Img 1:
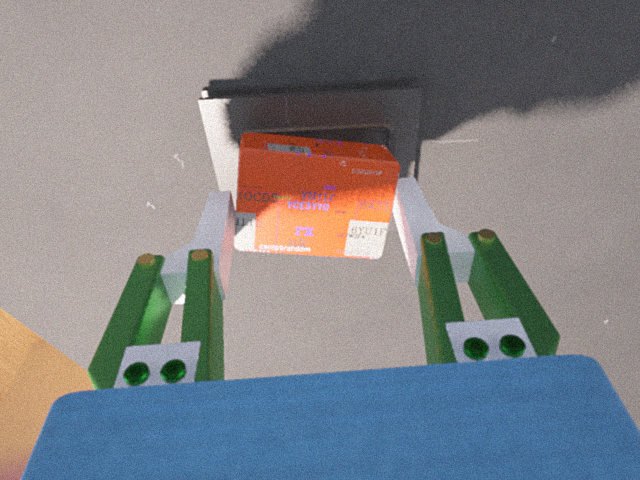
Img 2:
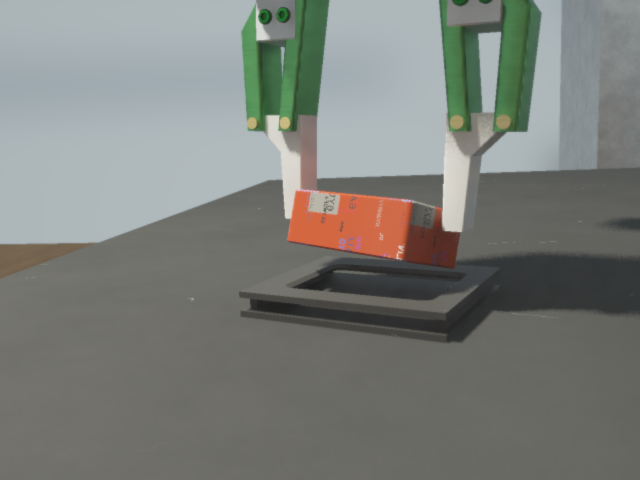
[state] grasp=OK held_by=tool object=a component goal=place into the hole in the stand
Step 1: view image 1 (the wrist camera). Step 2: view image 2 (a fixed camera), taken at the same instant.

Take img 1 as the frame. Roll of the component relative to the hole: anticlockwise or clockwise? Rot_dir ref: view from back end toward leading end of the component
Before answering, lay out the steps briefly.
Across its leading end, its midline runs from [241, 180] to [377, 191]
Matched to the hole, that would run from [241, 193] to [378, 180]
So it's rolled about 11° clockwise
So: clockwise
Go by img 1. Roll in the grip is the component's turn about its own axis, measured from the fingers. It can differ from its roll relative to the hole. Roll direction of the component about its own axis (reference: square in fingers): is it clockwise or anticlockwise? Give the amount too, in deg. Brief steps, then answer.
Across its leading end, its midline runs from [241, 180] to [377, 191]
Square in the fingers, that would run from [241, 192] to [378, 180]
So it's rolled about 11° clockwise
So: clockwise, 11°
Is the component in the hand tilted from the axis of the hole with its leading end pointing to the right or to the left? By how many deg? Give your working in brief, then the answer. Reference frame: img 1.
Leading end at [310, 186]
20 mm back along its center line: [315, 207]
If it were straight, that would be at [311, 221]
The difference has a component of 4.8 px to the right
At about 2.93 px/mm, that's 4.8 / 2.93 = 1.6 mm
Its back end leans asin(1.6 / 20) = 5° that way, so its leading end points to the left
So: left, 5°
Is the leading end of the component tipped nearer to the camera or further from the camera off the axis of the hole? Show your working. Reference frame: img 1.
Leading end at [310, 186]
20 mm back along its center line: [315, 207]
If it were straight, that would be at [311, 221]
The difference has a component of 11.6 px nearer to the camera
At about 2.27 px/mm, that's 11.6 / 2.27 = 5.1 mm
Its back end leans asin(5.1 / 20) = 15° that way, so its leading end points further from the camera
So: further
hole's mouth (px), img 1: [318, 174]
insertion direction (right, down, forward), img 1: [-0.02, -0.68, 0.74]
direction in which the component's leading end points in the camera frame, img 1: [-0.10, -0.46, 0.88]
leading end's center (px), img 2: [369, 255]
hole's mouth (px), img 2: [376, 279]
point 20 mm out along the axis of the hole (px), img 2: [375, 226]
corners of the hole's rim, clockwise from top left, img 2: [287, 286], [336, 264], [464, 273], [428, 299]
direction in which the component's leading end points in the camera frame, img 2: [-0.16, 0.99, 0.00]
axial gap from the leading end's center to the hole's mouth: 8.9 mm
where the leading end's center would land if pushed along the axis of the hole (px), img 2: [370, 278]
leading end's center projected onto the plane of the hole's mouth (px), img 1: [310, 172]
